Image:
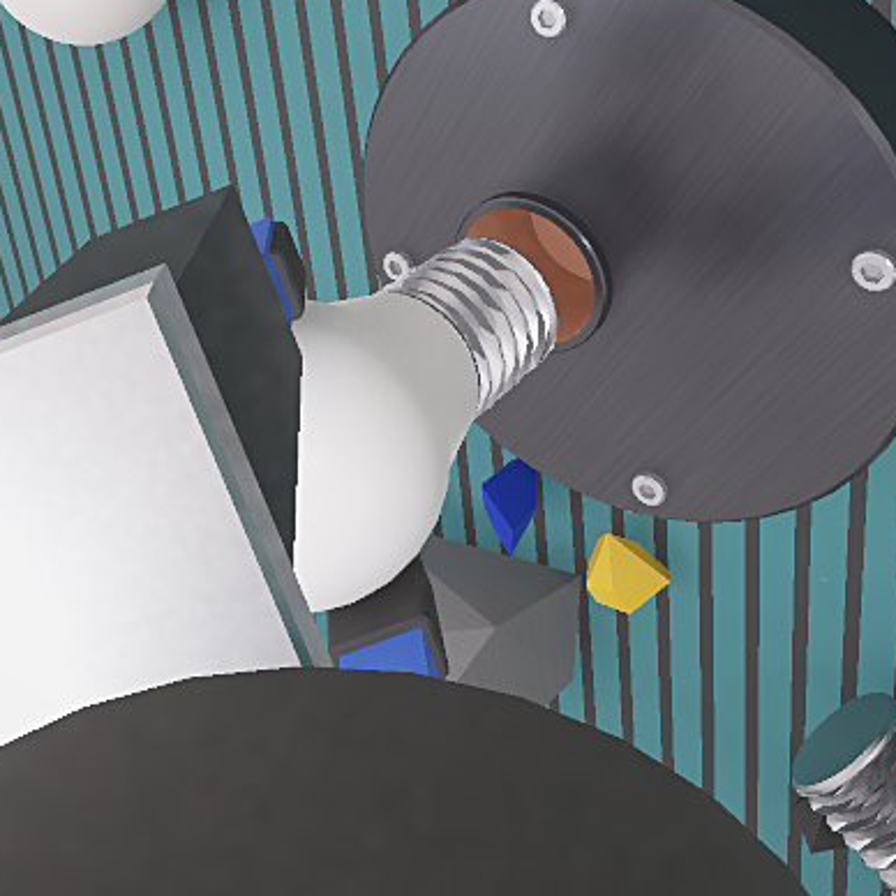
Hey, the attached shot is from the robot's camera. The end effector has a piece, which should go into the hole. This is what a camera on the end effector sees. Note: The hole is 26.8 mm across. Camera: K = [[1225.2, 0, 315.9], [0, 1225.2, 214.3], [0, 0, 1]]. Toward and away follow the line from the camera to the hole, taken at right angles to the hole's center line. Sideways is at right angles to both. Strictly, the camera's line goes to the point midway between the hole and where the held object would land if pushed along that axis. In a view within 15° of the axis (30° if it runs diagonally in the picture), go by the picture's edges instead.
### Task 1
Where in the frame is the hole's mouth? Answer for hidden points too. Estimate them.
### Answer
(525, 277)
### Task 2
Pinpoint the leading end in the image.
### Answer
(496, 302)
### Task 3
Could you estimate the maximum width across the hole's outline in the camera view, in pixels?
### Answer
151
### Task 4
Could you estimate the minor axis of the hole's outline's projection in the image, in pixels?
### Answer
114
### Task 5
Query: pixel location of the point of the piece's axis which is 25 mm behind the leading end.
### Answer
(413, 364)
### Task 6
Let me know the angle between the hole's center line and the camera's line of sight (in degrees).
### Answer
40
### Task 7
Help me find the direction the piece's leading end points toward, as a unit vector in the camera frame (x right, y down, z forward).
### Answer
[0.63, -0.35, 0.69]
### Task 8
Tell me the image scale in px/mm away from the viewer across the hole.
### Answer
4.3
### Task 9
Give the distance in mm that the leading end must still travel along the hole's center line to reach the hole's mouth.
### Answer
9.9 mm
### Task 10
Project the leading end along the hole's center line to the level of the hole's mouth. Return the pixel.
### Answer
(524, 277)
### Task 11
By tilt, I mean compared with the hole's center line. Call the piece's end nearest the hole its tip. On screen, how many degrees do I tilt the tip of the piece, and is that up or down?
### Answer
3°, up
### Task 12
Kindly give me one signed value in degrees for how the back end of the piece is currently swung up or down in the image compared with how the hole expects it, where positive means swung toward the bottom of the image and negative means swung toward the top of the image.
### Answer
-3°
